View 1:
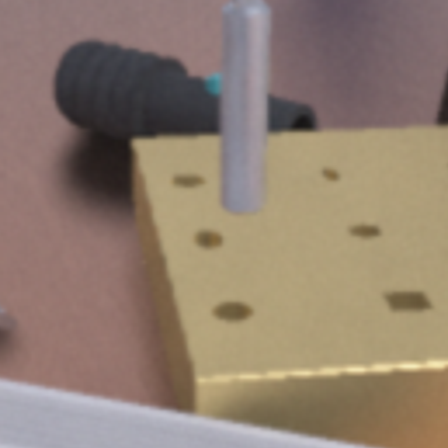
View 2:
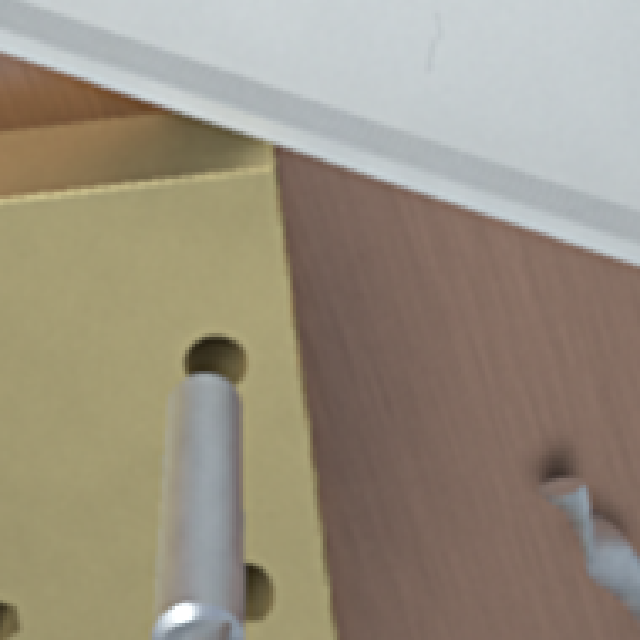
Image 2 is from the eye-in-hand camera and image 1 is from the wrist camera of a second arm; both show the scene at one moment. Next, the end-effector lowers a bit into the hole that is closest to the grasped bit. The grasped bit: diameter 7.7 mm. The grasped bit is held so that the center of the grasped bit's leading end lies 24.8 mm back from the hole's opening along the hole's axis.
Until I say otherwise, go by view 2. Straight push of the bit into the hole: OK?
Not yet. Tilt the bit's tail end 2° to the near side, pivoting on its leading end. Move the bit 1 mm right and 11 mm to the far side. Then guide it straight in.
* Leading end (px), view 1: (242, 208)
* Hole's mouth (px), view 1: (232, 311)
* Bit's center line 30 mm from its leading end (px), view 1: (245, 26)
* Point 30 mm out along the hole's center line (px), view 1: (234, 156)
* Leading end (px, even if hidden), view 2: (204, 401)
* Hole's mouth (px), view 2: (216, 363)
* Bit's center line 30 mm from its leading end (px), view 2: (199, 617)
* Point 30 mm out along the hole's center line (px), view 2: (214, 523)
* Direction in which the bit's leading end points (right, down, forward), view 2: [0.00, -0.34, 0.94]
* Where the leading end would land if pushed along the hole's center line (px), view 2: (207, 283)
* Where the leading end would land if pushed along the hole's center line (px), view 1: (239, 338)
